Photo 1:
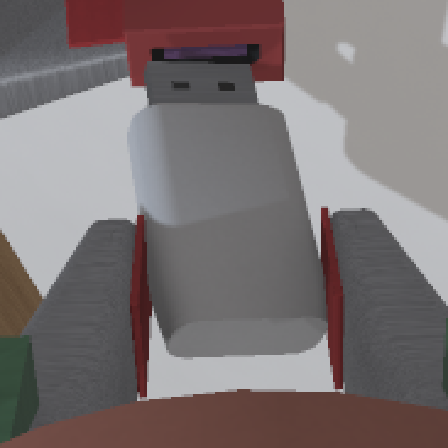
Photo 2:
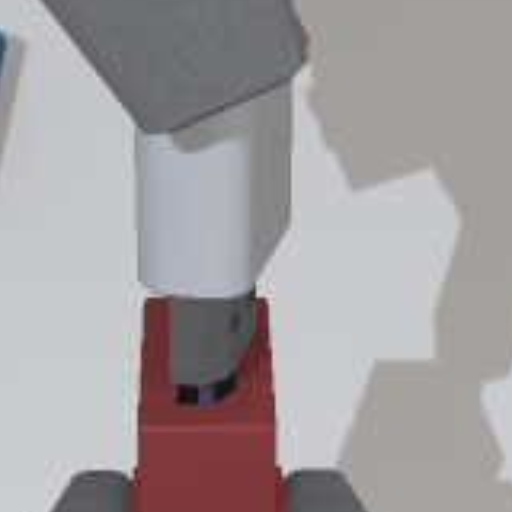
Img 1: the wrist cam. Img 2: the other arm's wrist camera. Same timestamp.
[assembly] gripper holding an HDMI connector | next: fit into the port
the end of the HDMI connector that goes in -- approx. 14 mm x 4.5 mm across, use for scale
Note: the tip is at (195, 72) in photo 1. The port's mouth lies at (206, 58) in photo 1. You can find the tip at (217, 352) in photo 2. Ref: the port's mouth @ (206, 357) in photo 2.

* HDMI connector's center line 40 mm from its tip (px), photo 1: (248, 337)
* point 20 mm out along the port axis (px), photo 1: (210, 181)
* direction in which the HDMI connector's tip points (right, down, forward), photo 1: [-0.16, -0.78, 0.60]
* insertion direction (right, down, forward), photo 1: [-0.03, -0.79, 0.61]
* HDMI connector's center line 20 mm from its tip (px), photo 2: (217, 129)
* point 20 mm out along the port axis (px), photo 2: (204, 150)
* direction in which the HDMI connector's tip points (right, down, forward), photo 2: [0.02, 0.90, 0.44]
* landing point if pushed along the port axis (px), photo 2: (217, 367)
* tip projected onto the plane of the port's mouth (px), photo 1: (195, 63)

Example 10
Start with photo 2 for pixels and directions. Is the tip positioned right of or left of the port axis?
right

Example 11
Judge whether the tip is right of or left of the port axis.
right

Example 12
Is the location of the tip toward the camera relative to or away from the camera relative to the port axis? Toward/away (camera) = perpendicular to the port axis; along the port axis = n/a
toward

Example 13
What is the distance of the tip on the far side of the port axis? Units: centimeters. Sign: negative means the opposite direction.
-0.15

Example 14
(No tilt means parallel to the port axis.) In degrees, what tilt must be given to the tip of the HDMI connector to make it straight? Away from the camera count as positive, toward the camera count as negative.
+7.6°

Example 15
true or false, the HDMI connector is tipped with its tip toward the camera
true

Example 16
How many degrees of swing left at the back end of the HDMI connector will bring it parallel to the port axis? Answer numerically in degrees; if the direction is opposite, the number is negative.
0.2

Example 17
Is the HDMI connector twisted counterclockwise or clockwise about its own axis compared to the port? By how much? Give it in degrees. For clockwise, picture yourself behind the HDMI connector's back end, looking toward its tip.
clockwise, 14.9°

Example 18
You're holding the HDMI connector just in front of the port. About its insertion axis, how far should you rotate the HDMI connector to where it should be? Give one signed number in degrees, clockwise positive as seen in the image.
-14.9°

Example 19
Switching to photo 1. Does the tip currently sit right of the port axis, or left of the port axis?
left
